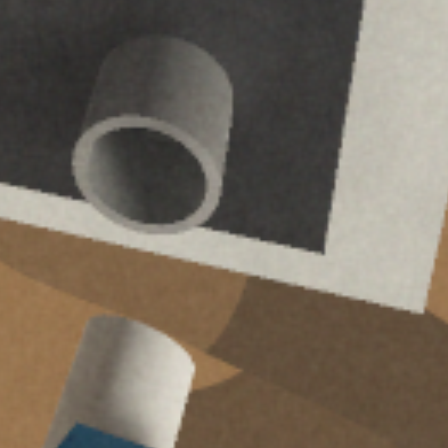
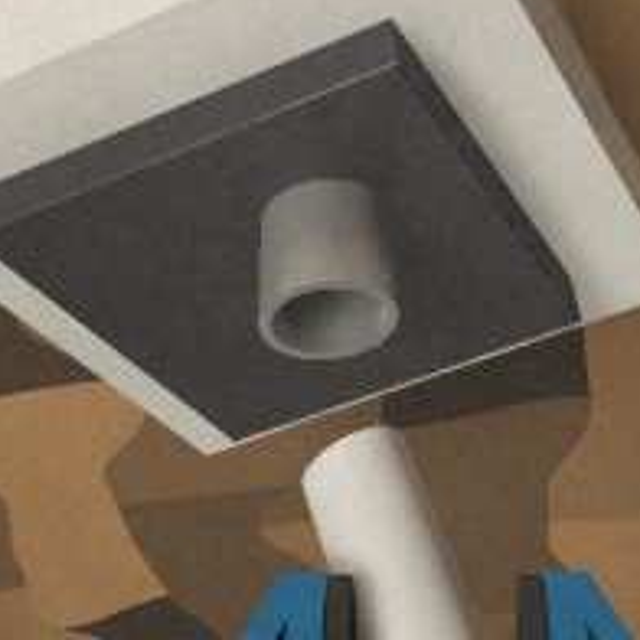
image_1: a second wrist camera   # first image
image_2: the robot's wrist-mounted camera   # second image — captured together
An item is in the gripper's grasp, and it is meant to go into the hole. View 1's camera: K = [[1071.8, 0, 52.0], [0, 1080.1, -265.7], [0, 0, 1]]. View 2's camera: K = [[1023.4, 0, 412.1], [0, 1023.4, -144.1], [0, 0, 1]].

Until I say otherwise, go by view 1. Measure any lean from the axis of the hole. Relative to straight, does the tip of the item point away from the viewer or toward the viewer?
toward

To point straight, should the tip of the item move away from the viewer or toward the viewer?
away

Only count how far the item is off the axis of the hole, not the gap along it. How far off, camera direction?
3.4 mm too far from the camera.

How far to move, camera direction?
3.4 mm toward the camera.

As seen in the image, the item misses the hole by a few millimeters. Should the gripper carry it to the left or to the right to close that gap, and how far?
To the left, 3.2 mm

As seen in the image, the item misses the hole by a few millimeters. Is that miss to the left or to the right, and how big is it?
To the right, 3.2 mm

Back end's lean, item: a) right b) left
b
